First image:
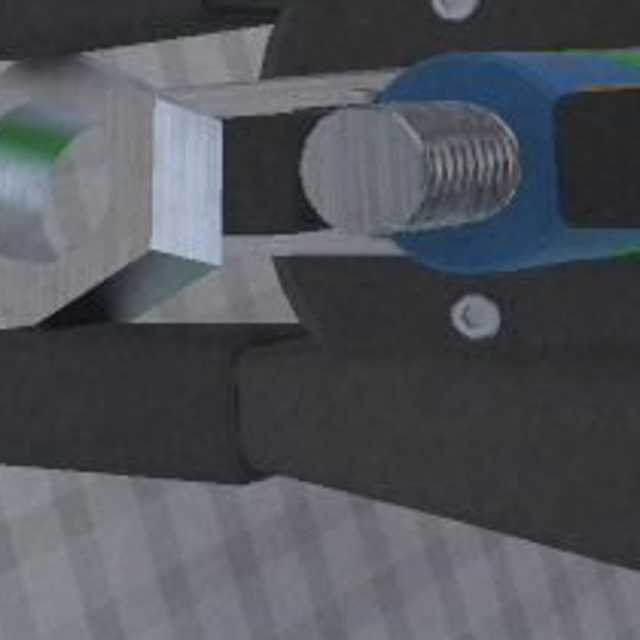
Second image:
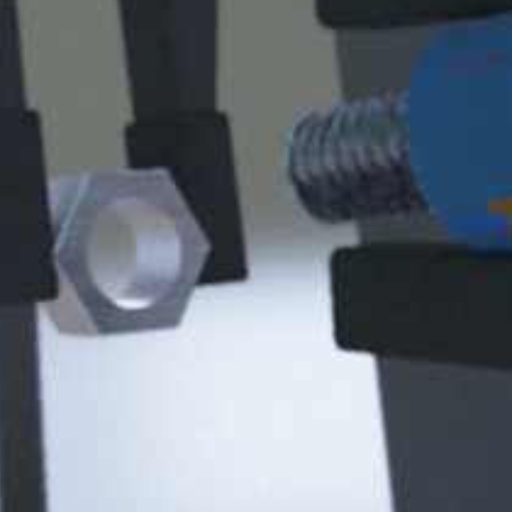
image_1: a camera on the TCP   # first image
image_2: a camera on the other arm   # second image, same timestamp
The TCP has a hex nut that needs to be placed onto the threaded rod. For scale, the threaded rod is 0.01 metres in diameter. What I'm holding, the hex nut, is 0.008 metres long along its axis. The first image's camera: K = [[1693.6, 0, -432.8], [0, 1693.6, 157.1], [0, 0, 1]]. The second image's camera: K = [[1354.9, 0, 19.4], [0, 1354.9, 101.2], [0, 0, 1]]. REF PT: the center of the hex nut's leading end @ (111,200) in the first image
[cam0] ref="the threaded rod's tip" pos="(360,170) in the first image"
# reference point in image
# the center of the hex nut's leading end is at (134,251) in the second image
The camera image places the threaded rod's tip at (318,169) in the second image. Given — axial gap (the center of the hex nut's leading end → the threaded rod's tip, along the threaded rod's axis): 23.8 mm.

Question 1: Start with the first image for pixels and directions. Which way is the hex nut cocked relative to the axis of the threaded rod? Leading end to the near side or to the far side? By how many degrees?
far side, 4 degrees
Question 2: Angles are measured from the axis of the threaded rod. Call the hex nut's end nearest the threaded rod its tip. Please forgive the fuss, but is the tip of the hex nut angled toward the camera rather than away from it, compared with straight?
No
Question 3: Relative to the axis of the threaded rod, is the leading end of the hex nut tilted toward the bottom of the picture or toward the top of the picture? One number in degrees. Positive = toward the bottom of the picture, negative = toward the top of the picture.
11
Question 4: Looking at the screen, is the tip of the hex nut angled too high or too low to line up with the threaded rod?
Too low
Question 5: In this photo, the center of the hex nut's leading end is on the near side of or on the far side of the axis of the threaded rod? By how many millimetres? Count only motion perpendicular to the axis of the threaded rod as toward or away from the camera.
far side, 5 mm
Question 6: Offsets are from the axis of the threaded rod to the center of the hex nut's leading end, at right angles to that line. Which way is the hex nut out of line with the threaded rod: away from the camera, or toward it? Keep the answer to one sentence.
It is out of line away from the camera.
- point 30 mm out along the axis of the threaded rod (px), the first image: (114,188)
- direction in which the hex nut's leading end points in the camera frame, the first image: [0.75, 0.16, 0.64]
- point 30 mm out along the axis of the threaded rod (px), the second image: (95,212)
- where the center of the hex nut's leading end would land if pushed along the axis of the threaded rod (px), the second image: (320,224)
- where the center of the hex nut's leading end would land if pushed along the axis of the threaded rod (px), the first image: (301,185)
